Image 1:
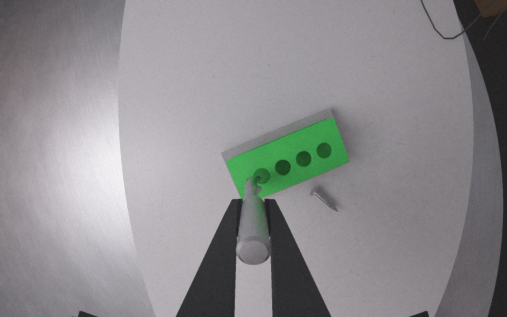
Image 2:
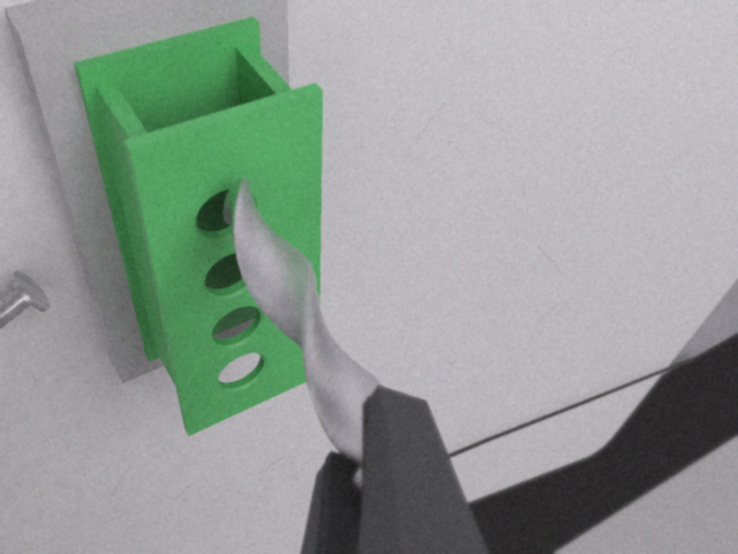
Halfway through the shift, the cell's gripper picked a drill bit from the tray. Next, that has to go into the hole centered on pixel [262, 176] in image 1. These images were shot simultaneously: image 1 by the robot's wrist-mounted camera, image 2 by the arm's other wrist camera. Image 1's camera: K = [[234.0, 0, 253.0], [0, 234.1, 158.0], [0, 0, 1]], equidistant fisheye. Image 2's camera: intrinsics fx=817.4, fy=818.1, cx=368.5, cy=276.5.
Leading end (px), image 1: (253, 179)
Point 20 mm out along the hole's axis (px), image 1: (260, 182)
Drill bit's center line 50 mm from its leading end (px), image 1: (253, 205)
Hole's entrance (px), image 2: (226, 216)
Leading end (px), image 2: (237, 202)
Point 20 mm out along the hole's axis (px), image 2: (280, 293)
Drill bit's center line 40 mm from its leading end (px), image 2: (347, 394)
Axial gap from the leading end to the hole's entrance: 3.7 mm
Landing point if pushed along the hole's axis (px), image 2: (227, 188)
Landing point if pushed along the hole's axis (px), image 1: (254, 178)
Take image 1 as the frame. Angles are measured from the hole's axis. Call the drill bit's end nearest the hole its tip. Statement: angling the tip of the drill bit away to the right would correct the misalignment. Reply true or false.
true
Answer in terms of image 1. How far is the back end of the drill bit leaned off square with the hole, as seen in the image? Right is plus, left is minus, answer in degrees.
5°
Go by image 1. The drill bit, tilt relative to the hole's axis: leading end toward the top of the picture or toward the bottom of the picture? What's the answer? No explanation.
Up
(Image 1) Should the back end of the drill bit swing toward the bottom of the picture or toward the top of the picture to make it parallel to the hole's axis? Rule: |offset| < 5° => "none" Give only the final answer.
none
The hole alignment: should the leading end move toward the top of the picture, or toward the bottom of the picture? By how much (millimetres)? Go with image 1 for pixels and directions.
Up, 1.8 mm
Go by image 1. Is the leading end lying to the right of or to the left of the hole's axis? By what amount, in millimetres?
Left, 5.7 mm
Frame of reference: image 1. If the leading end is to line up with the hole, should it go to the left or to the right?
Right
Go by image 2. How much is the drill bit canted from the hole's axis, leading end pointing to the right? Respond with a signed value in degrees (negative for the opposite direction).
+5
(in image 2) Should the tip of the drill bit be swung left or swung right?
It should be swung left.
